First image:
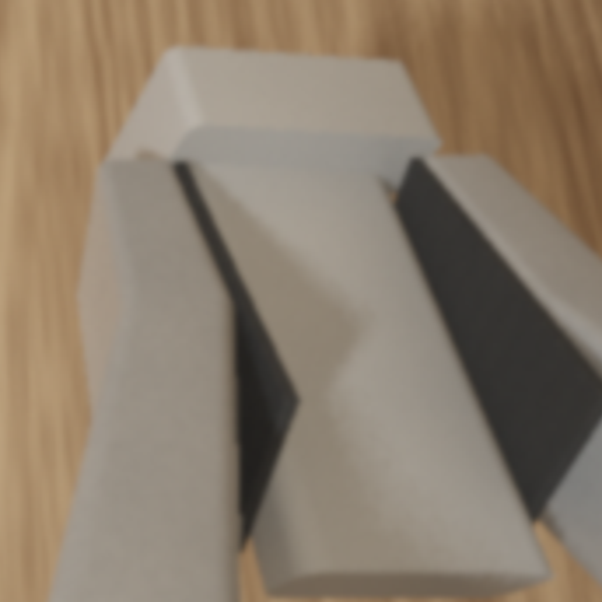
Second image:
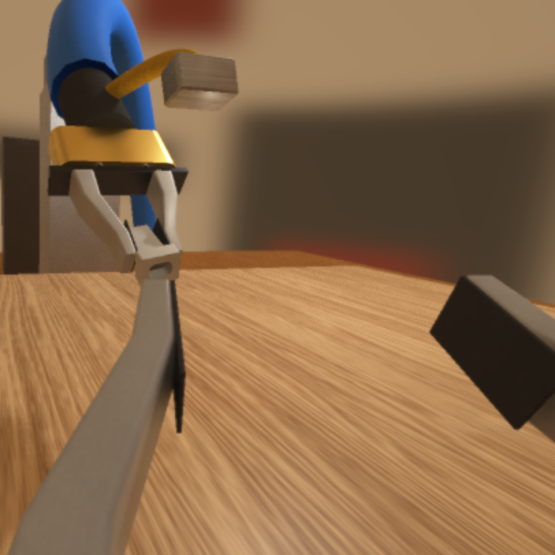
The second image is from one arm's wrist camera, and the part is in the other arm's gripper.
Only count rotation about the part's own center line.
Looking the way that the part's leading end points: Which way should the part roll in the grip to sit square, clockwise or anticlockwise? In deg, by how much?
anticlockwise, 8°

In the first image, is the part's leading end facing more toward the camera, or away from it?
away

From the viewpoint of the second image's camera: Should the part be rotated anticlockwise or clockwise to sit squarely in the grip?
clockwise

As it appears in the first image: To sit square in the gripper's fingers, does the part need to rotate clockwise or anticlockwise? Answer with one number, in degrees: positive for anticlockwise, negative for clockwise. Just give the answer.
8

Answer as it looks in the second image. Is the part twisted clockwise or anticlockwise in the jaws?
anticlockwise
